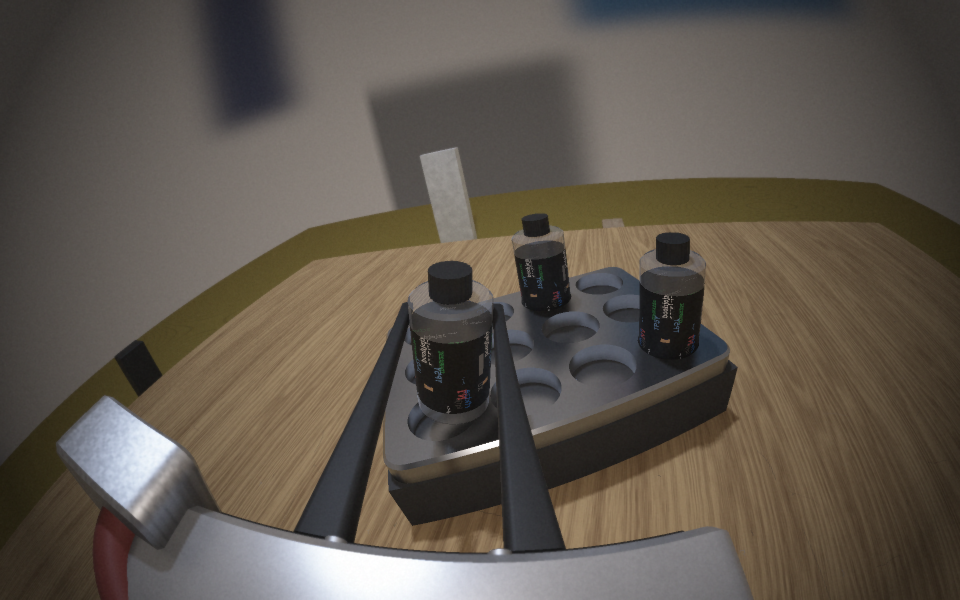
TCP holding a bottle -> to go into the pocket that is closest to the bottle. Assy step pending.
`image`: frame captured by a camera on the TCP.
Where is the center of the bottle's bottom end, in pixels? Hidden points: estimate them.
(453,400)
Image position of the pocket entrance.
(442,413)
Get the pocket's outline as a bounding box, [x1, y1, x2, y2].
[407, 390, 477, 441]
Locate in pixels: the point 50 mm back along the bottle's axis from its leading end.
(451,324)
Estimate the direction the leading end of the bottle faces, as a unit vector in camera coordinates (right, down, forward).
[-0.02, 0.87, 0.49]
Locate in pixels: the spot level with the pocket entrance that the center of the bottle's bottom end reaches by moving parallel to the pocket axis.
(455,405)
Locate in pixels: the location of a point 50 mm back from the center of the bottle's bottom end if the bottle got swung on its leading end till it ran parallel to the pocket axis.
(429,323)
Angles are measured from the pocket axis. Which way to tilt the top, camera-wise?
Away from the camera.
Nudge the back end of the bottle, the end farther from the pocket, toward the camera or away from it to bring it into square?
Away from it
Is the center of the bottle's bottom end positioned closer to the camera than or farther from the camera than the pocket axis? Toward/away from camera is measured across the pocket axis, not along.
farther
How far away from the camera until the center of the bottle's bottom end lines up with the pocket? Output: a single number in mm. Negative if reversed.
-3.0
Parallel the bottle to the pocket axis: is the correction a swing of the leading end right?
yes
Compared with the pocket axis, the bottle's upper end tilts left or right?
right
